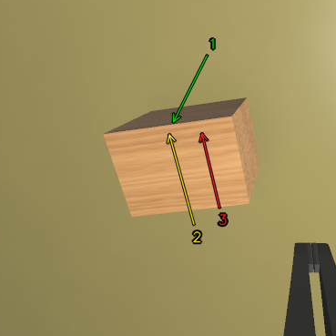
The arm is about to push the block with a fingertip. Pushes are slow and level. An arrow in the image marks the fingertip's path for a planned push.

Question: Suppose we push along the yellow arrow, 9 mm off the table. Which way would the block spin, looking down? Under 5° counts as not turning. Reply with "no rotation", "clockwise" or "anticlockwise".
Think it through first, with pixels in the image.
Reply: The push goes from (193, 224) to (169, 134).
In the image, it goes mostly up.
The center of mass is at (194, 152). Projected to the push's height, it's at (203, 142).
The push's line passes left of the center of mass.
Pushing up, left of the center of mass, turns it clockwise.
Answer: clockwise
